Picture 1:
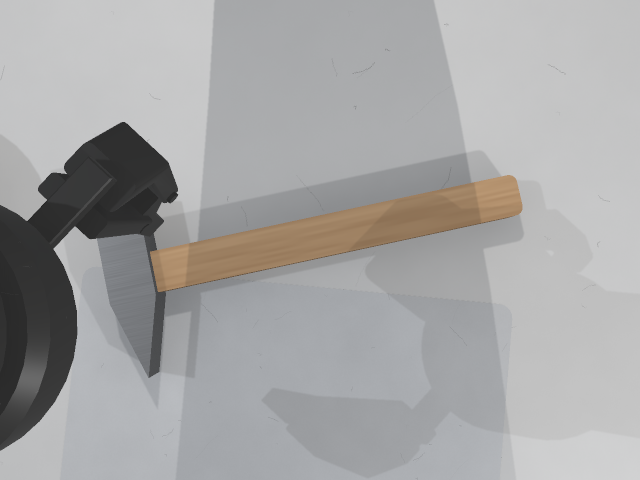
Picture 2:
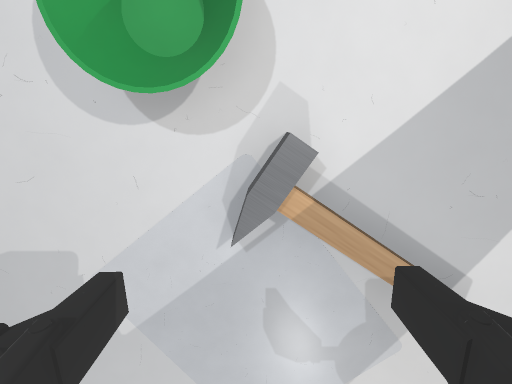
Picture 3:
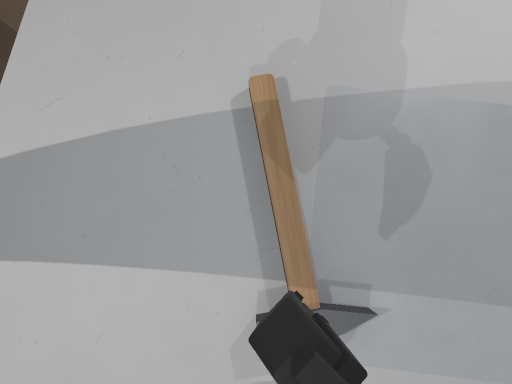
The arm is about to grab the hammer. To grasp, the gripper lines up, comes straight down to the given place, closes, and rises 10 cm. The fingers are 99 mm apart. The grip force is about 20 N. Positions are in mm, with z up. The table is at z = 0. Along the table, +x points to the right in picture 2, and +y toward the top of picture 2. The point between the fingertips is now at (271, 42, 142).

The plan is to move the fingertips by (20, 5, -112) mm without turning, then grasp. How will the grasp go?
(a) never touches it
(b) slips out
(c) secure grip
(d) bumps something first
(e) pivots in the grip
a
